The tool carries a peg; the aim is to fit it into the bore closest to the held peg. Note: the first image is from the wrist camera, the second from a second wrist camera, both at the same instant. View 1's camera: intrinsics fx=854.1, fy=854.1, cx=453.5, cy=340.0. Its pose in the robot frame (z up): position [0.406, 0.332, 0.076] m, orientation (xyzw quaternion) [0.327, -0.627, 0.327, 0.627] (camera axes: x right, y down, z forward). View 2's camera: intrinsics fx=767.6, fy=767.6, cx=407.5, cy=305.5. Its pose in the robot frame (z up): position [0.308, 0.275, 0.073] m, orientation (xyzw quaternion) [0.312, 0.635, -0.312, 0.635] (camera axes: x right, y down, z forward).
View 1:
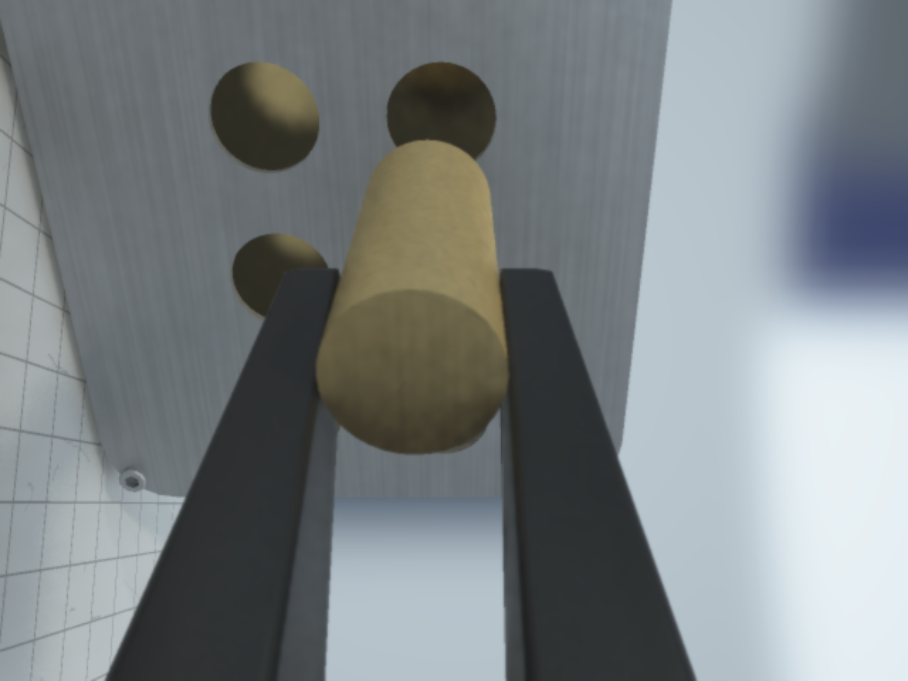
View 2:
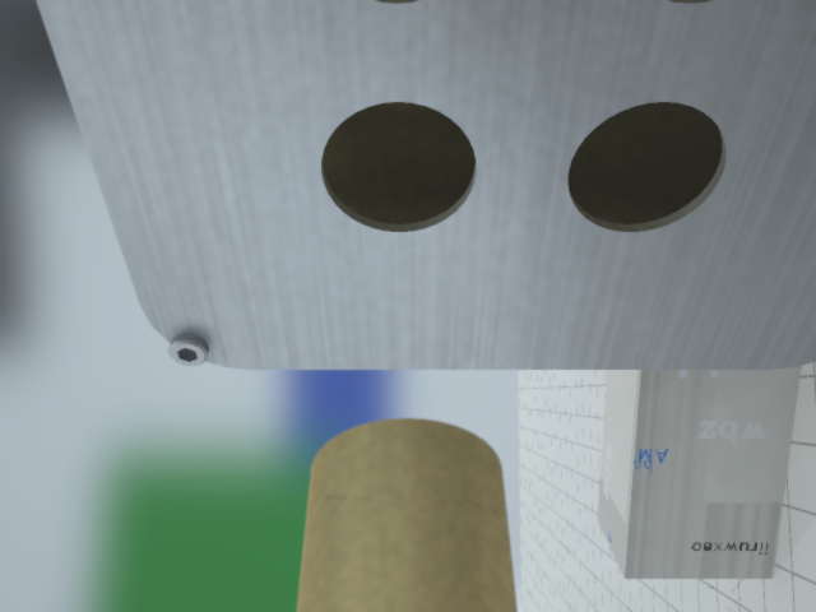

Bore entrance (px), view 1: (440, 119)
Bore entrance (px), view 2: (398, 171)
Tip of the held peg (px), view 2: (406, 476)

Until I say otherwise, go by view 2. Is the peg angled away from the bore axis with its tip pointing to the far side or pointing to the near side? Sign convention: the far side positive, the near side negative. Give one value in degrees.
0
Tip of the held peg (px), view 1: (428, 201)
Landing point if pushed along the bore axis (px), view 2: (407, 173)
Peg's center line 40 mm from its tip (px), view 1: (414, 354)
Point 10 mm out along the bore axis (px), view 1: (440, 134)
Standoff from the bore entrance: 44 mm
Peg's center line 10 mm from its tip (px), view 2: (407, 592)
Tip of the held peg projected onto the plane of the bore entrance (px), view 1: (434, 117)

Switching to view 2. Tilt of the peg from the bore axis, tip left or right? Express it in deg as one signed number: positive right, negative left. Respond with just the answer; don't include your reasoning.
0
